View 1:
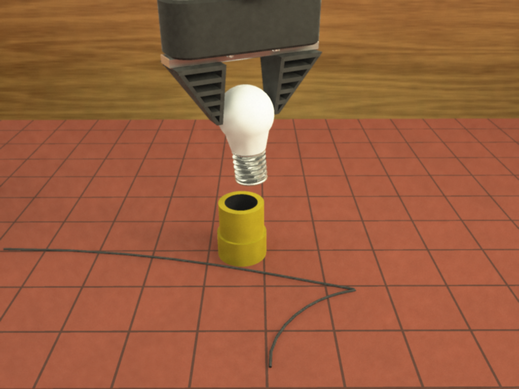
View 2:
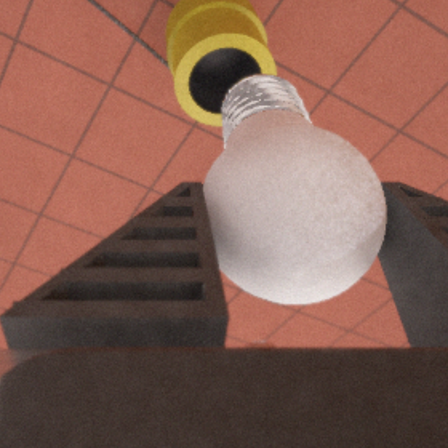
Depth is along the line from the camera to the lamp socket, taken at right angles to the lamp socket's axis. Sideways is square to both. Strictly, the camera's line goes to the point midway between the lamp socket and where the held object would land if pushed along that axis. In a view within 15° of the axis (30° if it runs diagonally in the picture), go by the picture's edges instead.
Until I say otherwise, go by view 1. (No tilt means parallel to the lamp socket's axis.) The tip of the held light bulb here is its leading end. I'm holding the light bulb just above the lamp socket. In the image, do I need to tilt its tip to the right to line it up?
No
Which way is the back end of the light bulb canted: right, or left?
It's canted left.
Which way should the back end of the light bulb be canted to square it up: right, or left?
It should be canted right.
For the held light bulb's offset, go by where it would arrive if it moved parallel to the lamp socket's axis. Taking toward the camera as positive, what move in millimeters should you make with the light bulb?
3.9 mm
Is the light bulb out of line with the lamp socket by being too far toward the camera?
No
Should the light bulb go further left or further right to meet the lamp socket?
left
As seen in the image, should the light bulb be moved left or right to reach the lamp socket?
Left
